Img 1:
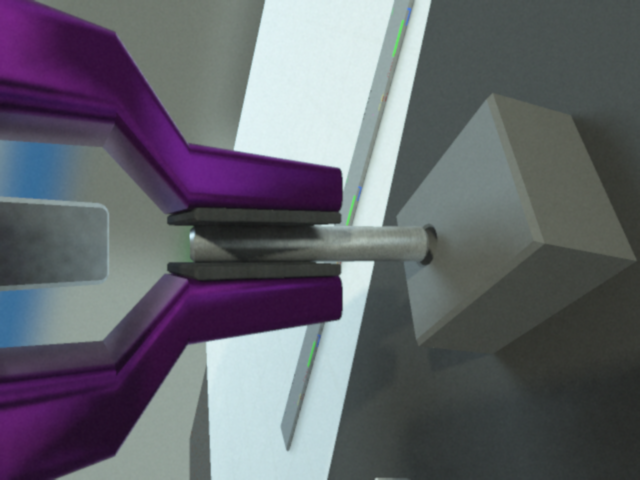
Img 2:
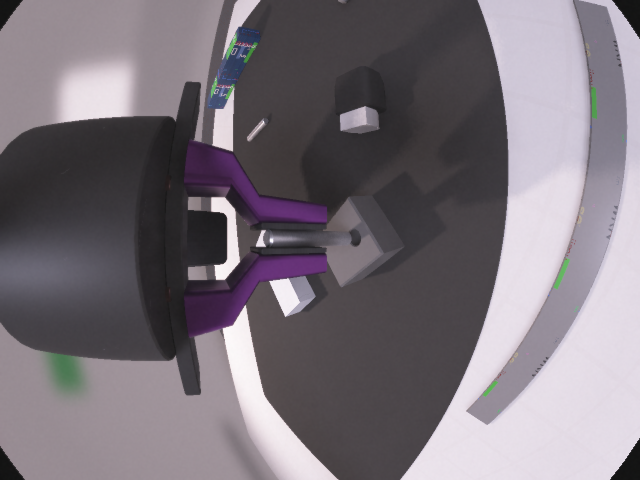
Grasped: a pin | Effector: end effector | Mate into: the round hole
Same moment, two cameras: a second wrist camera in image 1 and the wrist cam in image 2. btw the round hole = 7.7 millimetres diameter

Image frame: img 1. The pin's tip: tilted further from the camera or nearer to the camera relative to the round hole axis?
nearer
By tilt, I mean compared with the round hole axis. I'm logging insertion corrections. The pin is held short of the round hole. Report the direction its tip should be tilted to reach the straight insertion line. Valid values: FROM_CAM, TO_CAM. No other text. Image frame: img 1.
FROM_CAM
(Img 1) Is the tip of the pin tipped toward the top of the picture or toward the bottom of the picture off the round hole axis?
up
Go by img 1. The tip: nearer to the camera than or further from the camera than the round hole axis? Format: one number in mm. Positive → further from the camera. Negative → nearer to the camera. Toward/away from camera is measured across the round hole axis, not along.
-2.7
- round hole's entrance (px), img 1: (425, 245)
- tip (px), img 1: (423, 243)
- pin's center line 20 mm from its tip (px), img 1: (319, 243)
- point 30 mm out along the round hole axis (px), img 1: (276, 219)
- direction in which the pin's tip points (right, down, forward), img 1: [0.98, 0.00, 0.21]
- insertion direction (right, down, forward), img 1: [0.94, 0.15, 0.30]
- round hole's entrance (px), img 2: (354, 237)
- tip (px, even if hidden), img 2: (347, 238)
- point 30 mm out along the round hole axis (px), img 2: (299, 249)
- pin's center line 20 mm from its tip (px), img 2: (315, 238)
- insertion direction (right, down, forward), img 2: [0.80, -0.15, 0.59]
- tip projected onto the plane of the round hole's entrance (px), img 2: (350, 237)
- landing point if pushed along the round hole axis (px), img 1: (432, 245)
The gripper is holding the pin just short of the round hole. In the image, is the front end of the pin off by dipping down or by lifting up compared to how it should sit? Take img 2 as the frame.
down
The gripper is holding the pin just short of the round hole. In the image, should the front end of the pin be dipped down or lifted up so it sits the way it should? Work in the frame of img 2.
up
